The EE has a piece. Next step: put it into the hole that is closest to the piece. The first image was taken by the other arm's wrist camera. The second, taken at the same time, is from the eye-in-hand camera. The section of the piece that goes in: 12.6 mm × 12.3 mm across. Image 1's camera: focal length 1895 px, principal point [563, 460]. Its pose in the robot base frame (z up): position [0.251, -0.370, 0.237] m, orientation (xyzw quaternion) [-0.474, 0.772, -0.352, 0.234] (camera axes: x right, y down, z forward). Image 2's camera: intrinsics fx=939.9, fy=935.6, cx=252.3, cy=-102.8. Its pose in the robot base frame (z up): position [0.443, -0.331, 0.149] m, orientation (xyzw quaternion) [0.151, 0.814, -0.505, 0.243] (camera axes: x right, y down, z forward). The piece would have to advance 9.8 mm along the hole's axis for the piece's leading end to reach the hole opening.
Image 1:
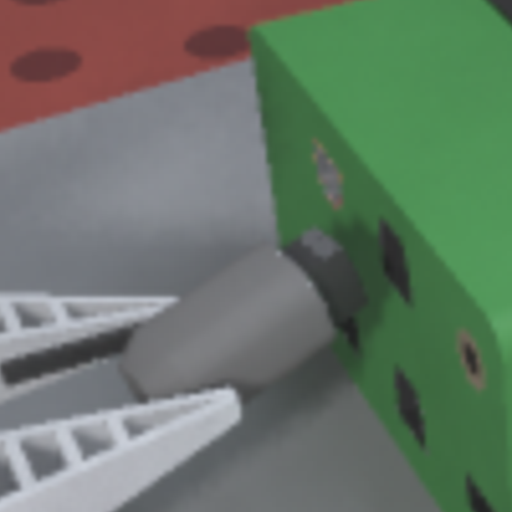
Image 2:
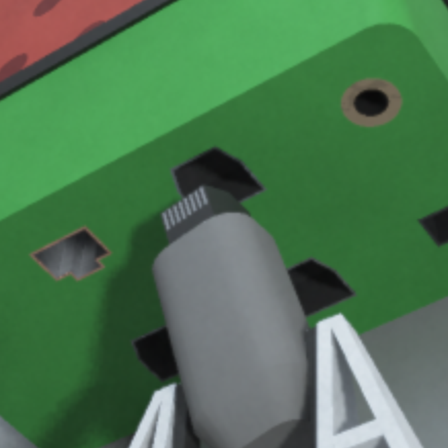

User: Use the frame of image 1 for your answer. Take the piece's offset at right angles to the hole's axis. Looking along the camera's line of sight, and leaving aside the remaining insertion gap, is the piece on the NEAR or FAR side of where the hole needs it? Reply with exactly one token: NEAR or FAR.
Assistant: NEAR
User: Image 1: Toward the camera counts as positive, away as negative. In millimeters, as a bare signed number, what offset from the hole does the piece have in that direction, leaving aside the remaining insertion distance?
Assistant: 1.0
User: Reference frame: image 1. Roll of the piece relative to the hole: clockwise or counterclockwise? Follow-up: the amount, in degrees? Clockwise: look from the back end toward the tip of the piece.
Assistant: Clockwise, 1.3°
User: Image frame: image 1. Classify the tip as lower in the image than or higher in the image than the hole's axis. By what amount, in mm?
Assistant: Higher, 2.4 mm
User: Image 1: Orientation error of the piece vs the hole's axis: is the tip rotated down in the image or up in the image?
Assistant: Up
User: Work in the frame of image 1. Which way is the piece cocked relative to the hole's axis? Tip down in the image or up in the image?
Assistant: Up
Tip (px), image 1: [340, 261]
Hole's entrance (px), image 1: [394, 260]
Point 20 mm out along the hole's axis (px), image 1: [287, 291]
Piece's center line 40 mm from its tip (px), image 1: [151, 394]
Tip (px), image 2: [200, 214]
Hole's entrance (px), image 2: [213, 181]
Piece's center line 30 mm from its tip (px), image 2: [253, 373]
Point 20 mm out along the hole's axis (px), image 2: [209, 269]
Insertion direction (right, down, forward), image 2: [0.00, -0.44, 0.90]
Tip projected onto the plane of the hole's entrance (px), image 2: [203, 174]
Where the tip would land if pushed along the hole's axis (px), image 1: [392, 246]
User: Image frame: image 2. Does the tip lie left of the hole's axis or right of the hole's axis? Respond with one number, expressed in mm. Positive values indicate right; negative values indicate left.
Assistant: -2.0
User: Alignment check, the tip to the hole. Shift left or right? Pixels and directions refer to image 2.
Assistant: Right
